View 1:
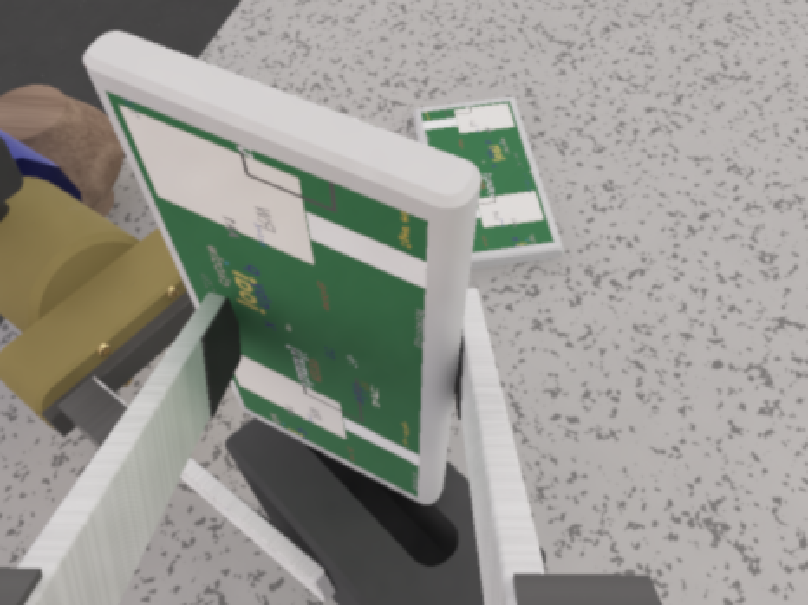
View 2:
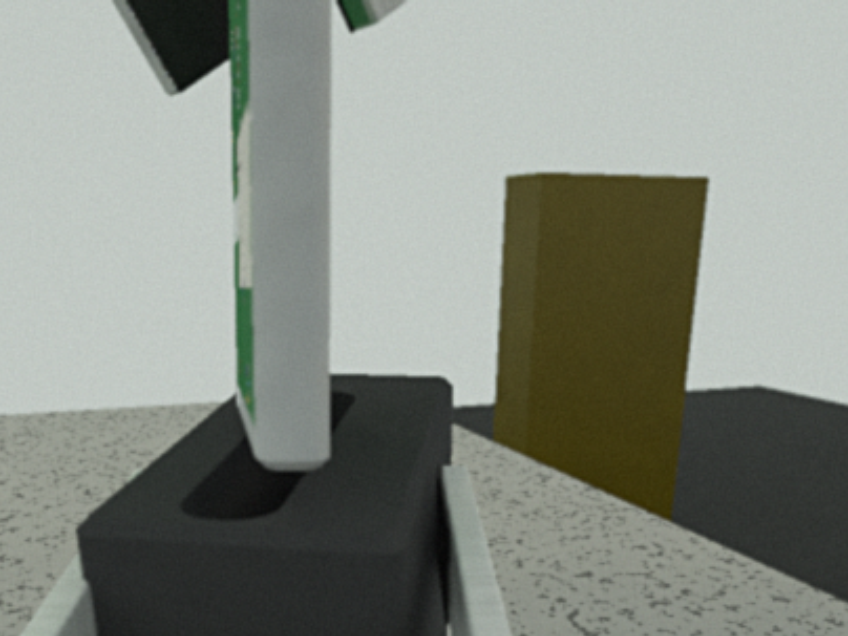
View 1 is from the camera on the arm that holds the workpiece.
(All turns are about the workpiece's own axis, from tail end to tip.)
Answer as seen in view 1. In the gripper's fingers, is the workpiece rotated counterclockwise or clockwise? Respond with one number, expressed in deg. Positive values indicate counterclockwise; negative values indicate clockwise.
-28
